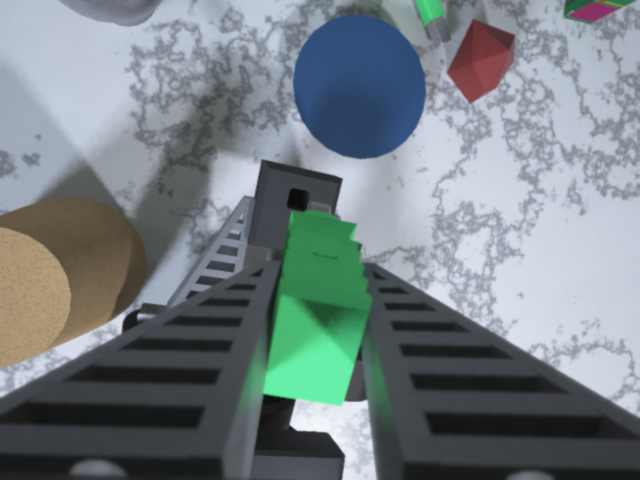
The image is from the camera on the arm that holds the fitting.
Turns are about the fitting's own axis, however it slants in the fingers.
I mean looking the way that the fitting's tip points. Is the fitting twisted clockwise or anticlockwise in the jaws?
Clockwise

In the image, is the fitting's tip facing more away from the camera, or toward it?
Away

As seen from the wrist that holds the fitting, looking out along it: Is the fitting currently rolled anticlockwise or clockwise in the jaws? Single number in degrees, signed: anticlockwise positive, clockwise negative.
-10
